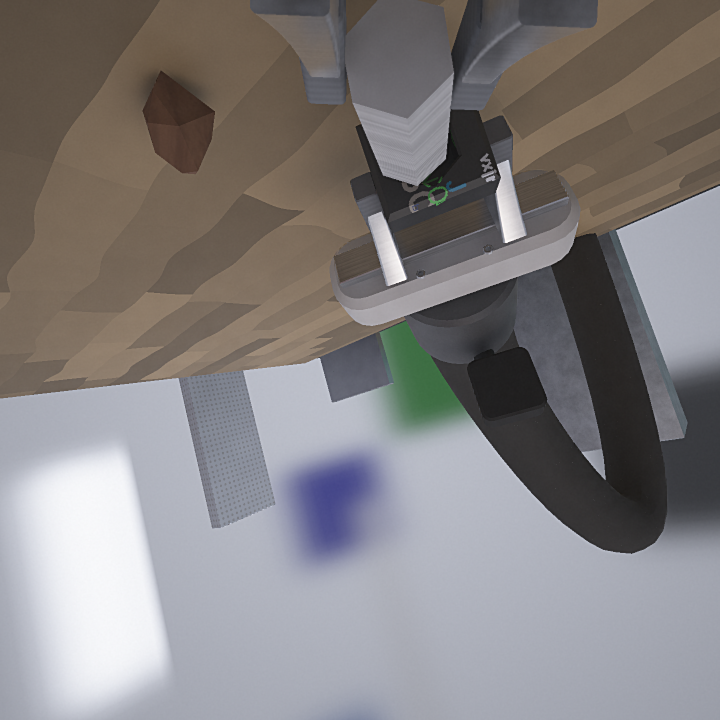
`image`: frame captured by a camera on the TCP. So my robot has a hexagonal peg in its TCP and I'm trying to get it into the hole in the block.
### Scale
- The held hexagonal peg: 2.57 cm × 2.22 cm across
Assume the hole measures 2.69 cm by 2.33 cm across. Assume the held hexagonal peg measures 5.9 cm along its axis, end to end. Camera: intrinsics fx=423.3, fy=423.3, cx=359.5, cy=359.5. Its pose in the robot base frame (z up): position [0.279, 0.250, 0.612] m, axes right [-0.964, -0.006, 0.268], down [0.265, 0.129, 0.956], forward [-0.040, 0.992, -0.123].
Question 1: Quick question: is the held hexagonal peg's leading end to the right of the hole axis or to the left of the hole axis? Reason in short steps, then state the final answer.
Tip at (410, 148), hole at (423, 150)
Gap along the axis ≈ 13.8 mm
Pushed straight in, it lands at (413, 164)
Its miss has a component of 11.7 px to the left
Scale that way ≈ 2.69 px/mm
Offset = 11.7 / 2.69 = 4.3 mm
=> Left
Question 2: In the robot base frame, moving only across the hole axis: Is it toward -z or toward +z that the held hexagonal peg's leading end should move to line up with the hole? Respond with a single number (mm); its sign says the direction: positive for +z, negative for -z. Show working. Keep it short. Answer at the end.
Move to the right ≈ 4.3 mm, along [-0.96, -0.23, 0.14]
Move further from the camera ≈ 4.1 mm, along [-0.11, -0.15, -0.98]
z: 4.3 × 0.14 + 4.1 × -0.98 = -3.4 mm
=> -3.4
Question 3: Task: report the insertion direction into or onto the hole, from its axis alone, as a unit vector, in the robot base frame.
[-0.25, 0.96, -0.12]
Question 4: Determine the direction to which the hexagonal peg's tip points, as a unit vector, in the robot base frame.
[-0.24, 0.95, -0.22]
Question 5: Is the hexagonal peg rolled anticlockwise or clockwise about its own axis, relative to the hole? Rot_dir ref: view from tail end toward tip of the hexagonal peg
Clockwise
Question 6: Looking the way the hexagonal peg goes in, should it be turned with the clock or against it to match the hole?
Against it
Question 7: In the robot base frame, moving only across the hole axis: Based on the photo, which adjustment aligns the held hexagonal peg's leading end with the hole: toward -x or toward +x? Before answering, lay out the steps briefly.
Move to the right ≈ 4.3 mm, along [-0.96, -0.23, 0.14]
Move further from the camera ≈ 4.1 mm, along [-0.11, -0.15, -0.98]
x: 4.3 × -0.96 + 4.1 × -0.11 = -4.6 mm
=> -x
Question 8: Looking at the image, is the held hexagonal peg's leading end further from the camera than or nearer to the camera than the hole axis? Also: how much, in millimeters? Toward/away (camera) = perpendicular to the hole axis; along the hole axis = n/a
Nearer, 4.1 mm
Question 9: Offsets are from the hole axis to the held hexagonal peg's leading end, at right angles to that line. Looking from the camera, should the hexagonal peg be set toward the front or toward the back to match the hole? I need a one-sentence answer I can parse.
It should be set toward the back.
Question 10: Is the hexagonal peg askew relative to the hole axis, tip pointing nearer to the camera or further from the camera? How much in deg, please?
Further, 6 degrees
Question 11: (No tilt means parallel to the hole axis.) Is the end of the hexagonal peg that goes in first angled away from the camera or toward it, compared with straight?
away
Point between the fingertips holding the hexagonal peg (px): (396, 82)
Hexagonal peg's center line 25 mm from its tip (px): (406, 119)
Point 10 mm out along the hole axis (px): (421, 138)
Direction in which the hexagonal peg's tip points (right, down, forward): [0.17, -0.15, 0.97]
